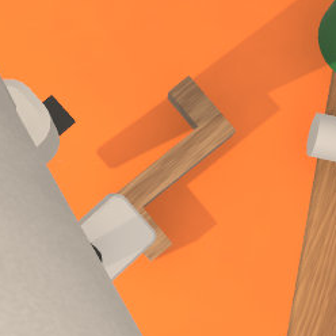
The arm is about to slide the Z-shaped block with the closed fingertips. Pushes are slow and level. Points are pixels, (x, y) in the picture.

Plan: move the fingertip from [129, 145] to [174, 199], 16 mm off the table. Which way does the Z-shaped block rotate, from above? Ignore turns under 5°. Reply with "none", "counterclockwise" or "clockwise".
counterclockwise
